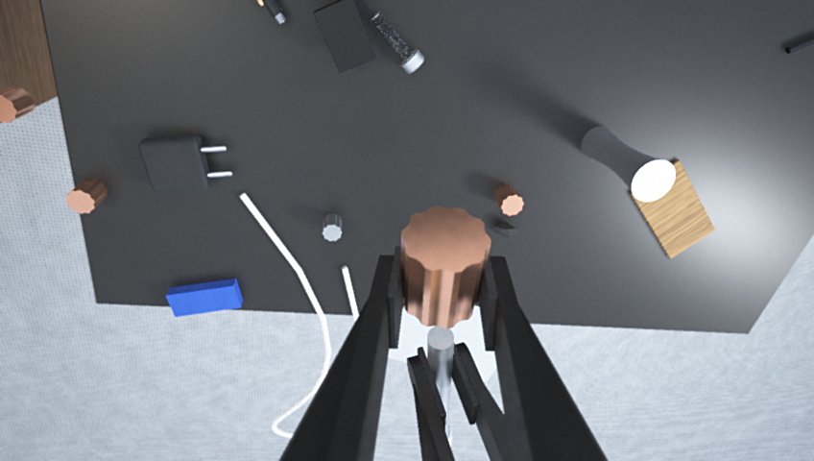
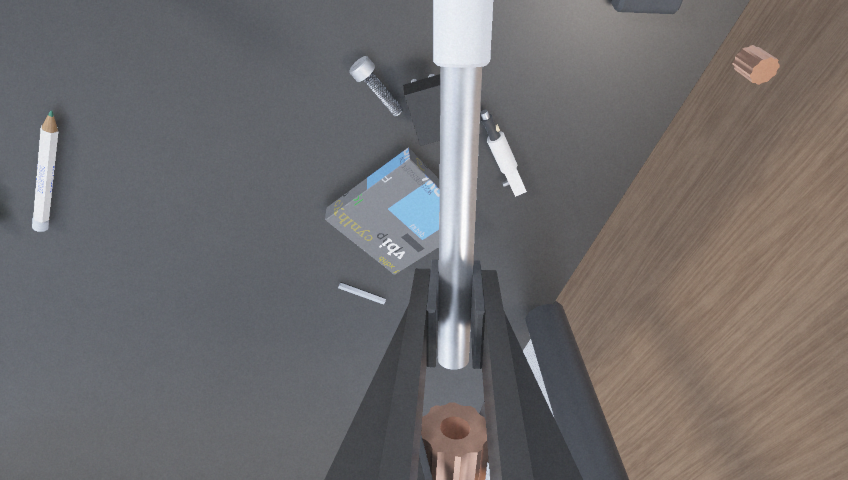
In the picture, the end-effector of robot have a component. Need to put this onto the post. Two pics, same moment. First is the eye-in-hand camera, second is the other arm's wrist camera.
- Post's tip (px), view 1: (440, 337)
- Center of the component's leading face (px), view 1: (439, 295)
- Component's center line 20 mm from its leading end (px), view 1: (445, 238)
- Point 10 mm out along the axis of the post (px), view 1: (441, 316)
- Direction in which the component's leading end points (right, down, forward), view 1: [-0.01, 0.67, 0.74]
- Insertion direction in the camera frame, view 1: [0.04, 0.70, 0.72]
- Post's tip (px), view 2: (453, 359)
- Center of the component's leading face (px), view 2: (455, 427)
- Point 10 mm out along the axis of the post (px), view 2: (452, 391)
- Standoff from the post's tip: 21 mm
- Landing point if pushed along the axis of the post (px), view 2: (457, 362)
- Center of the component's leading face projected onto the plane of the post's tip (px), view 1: (438, 341)
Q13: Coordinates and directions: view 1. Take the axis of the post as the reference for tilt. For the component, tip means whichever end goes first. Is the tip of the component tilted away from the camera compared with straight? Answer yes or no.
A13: yes
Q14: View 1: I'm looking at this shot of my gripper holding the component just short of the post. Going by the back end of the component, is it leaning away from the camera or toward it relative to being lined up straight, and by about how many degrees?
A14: Toward the camera, 2°
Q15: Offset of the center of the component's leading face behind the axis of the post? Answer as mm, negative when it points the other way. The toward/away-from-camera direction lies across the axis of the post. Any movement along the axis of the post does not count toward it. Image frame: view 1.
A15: -1
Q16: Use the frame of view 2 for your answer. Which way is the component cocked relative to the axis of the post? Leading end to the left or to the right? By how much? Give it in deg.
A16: Right, 2°
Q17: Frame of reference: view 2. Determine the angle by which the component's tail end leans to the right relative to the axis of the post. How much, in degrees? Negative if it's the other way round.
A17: -2
